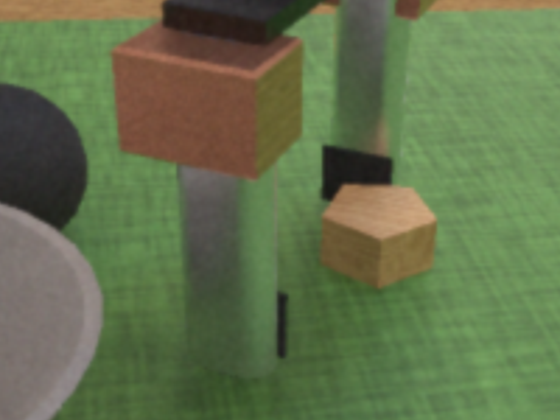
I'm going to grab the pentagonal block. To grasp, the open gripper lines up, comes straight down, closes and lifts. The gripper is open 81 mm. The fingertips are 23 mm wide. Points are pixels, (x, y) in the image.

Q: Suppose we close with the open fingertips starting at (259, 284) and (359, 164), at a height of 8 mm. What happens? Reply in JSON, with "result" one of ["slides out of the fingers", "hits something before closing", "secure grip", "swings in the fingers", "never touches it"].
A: {"result": "secure grip"}
